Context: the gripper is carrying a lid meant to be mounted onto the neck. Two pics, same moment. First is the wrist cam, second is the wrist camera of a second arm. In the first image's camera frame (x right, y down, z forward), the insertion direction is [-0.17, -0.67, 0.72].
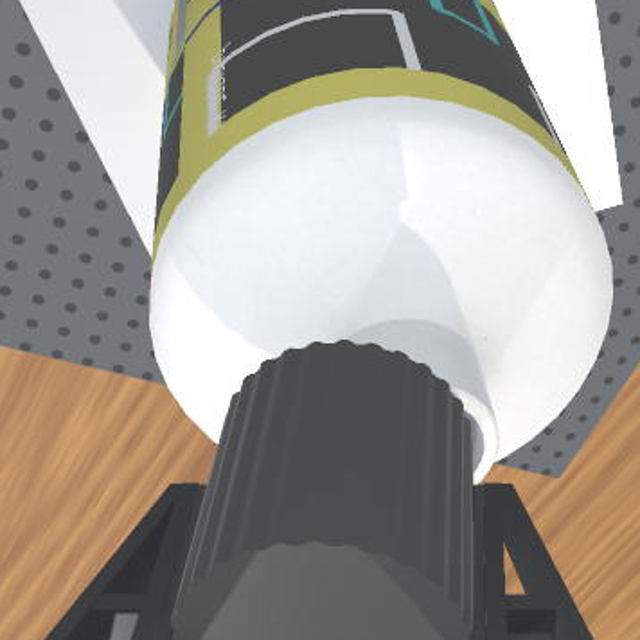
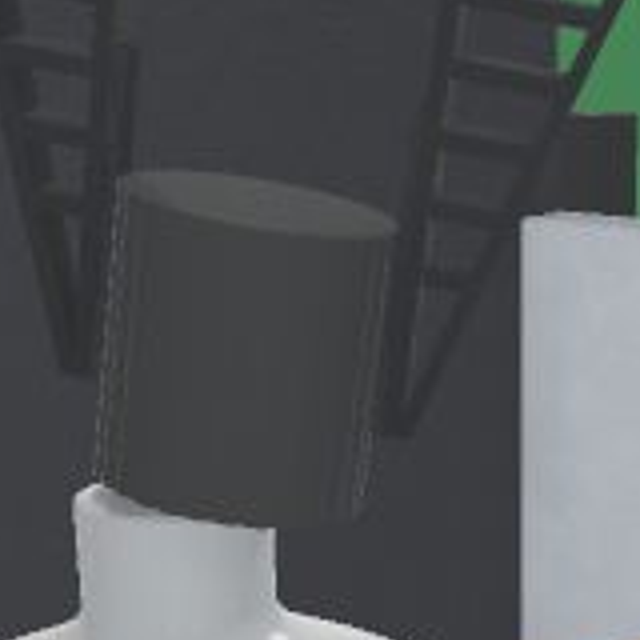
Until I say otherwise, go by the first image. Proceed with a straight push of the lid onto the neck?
No. Tilt the lid's tail end 9° to the right and 3° further from the camera, pivoting on its leading end. Move the lid 6.1 mm to the right and 5.1 mm further from the camera. Then push it straight on.
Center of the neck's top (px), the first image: (413, 453)
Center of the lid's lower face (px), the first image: (349, 441)
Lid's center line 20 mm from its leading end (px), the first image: (329, 597)
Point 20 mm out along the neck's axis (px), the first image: (442, 606)
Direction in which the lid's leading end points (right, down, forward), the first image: [0.00, -0.65, 0.76]
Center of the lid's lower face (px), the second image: (229, 483)
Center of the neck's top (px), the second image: (172, 494)
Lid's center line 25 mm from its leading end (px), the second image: (260, 206)
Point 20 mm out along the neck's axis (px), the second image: (158, 275)
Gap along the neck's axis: 2.2 mm
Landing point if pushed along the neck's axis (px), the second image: (231, 507)
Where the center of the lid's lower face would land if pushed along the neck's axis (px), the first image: (347, 426)
